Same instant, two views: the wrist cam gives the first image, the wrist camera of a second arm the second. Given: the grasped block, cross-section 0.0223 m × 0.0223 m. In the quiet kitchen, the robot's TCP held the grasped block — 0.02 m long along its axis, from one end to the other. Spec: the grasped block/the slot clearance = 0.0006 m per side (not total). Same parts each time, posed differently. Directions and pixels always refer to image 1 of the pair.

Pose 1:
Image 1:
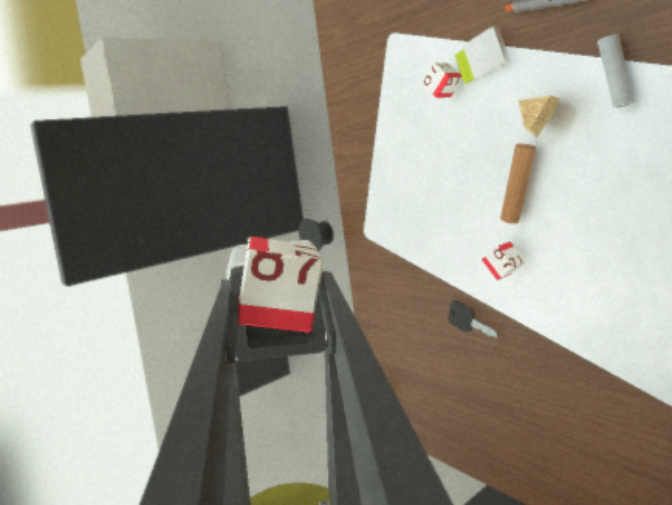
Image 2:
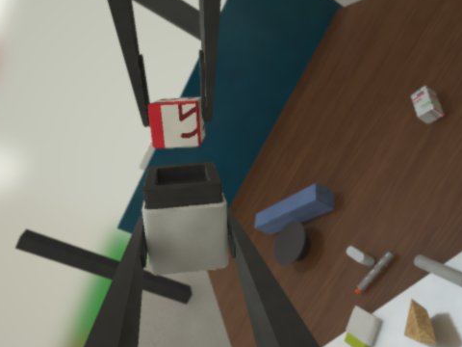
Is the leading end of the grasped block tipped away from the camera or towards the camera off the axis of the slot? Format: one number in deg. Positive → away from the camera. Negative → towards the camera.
0

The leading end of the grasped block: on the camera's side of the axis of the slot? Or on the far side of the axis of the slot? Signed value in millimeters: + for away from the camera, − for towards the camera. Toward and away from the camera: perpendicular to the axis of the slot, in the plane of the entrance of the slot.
-17.7
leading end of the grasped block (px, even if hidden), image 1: (277,273)
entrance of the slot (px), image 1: (278,314)
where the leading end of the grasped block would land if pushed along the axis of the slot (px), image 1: (276,265)
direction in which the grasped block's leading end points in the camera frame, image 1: [-0.12, -0.15, 0.98]

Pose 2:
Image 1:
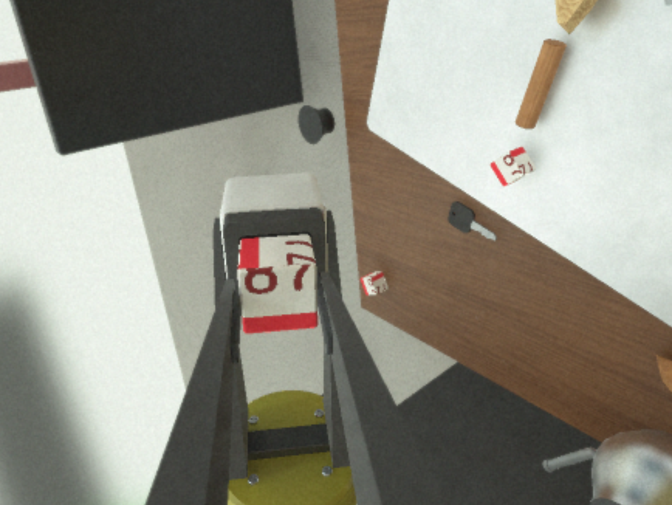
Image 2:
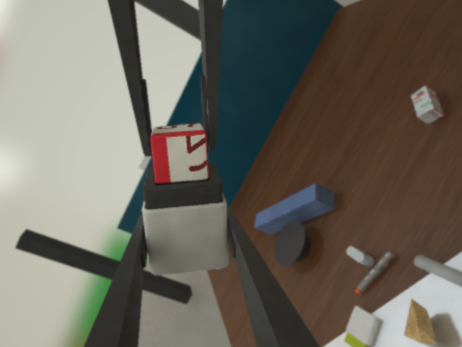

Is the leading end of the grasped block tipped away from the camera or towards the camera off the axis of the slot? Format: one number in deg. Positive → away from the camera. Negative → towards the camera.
0

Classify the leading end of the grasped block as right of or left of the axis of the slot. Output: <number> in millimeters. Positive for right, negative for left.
0.0

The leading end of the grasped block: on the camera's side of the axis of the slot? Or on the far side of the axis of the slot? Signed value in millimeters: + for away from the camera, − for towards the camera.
0.0
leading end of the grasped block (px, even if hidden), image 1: (276,266)
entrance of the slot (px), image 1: (276,266)
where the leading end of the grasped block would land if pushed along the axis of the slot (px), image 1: (276,266)
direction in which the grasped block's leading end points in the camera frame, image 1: [-0.11, -0.40, 0.91]

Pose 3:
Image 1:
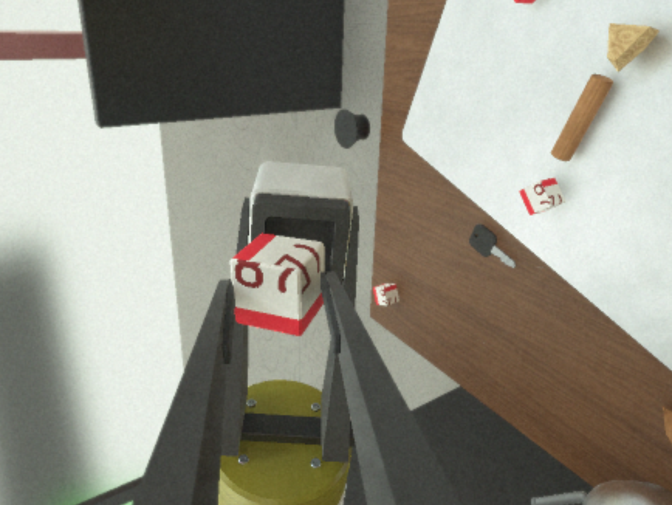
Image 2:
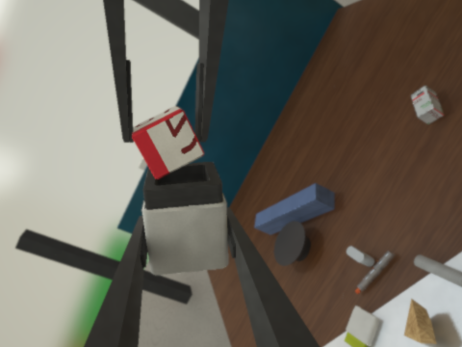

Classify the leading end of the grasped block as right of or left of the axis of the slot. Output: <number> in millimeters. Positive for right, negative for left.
-1.4

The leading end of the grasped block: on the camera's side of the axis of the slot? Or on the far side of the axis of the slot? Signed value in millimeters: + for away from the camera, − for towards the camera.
2.8
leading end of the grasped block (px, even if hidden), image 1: (293,267)
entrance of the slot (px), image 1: (298,250)
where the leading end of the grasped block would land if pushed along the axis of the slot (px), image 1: (293,257)
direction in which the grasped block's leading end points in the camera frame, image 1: [0.35, -0.35, 0.87]
